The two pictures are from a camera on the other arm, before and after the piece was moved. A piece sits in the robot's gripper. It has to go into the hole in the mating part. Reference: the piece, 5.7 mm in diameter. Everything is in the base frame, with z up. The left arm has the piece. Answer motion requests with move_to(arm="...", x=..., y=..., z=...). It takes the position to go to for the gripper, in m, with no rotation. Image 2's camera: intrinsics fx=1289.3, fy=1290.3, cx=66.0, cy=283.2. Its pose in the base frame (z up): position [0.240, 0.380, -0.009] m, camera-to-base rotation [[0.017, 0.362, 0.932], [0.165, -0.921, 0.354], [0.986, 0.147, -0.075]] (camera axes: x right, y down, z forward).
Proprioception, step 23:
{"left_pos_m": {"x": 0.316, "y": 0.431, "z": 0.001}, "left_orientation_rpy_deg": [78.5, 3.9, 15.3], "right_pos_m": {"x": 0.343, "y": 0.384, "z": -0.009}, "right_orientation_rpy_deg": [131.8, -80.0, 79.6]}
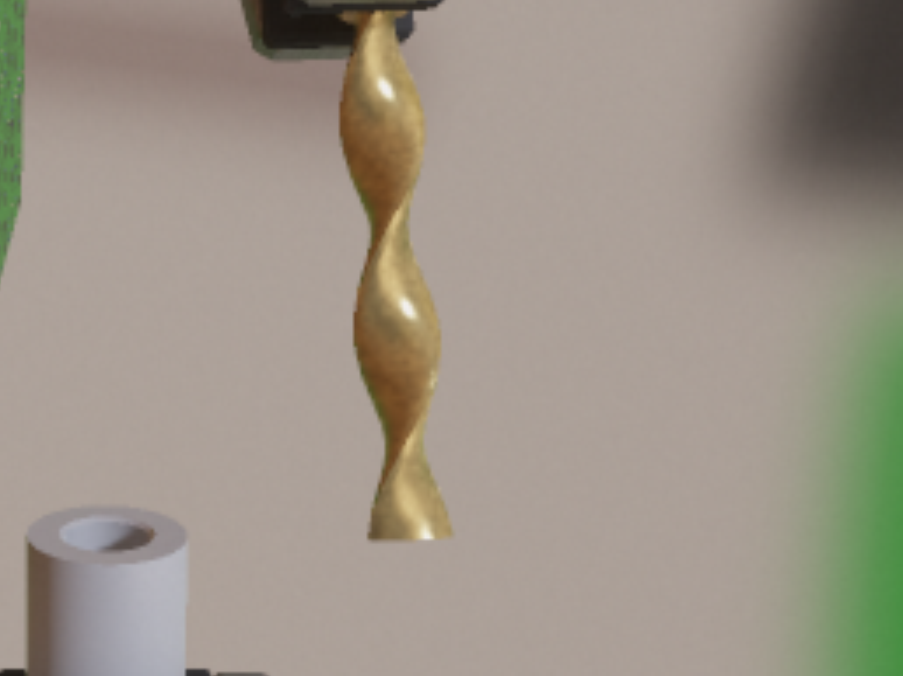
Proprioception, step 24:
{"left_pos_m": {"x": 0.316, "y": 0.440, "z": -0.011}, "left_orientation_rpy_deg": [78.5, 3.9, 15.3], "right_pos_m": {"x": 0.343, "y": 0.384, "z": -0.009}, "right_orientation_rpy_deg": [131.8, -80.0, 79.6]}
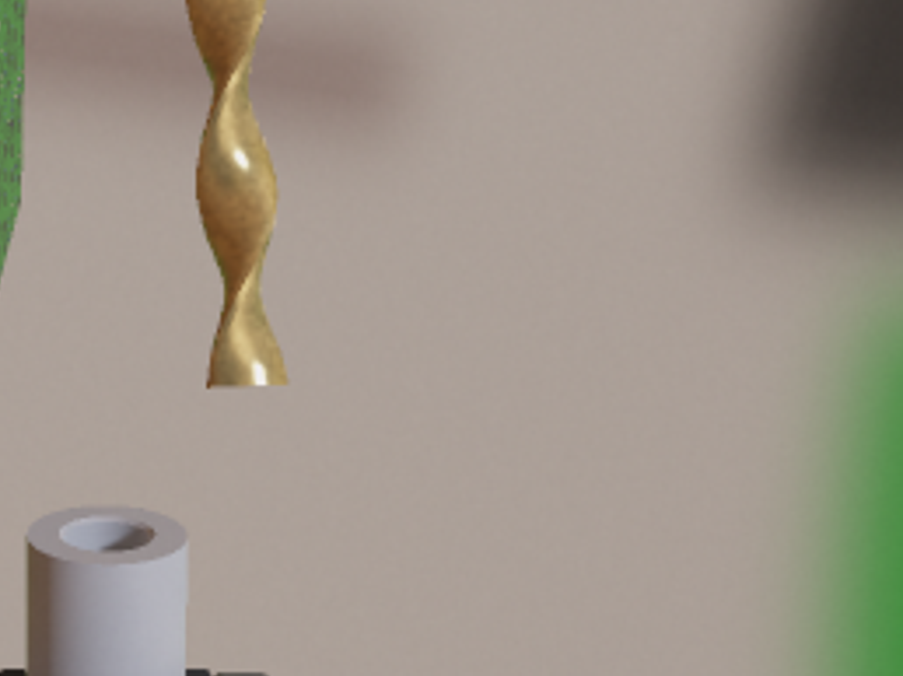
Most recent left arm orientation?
[78.5, 3.9, 15.3]
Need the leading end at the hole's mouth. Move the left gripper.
move_to(arm="left", x=0.322, y=0.429, z=-0.019)
